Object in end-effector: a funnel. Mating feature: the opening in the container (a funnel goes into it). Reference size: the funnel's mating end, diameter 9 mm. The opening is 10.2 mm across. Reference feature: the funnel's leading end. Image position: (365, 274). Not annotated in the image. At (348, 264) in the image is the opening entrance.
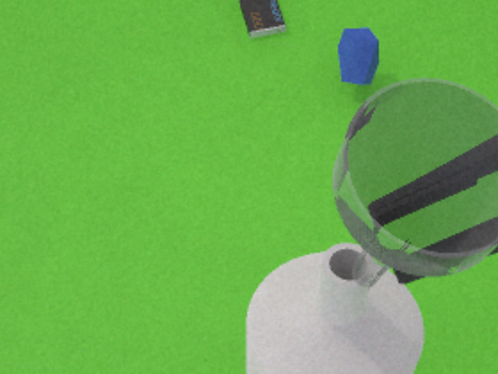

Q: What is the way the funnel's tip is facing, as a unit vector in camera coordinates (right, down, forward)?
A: [-0.18, 0.24, 0.95]
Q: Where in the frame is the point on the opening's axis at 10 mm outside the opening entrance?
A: (353, 240)
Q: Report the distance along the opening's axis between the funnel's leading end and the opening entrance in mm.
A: 2 mm
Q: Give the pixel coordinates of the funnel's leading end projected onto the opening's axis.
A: (349, 259)
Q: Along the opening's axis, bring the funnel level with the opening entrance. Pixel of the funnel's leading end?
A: (364, 278)
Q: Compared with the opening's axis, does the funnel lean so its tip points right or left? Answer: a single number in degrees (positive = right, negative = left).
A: -8
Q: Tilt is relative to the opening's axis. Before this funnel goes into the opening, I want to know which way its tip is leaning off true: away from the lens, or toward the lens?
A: Away from the lens
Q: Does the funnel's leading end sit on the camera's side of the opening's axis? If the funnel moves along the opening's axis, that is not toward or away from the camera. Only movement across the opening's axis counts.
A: yes
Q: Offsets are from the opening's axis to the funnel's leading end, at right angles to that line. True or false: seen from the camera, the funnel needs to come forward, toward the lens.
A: False
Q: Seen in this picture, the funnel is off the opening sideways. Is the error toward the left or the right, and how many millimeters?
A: Toward the right, 5 mm
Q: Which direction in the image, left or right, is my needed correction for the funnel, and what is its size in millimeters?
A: Left, 5 mm
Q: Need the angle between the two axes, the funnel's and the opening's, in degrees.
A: 16°
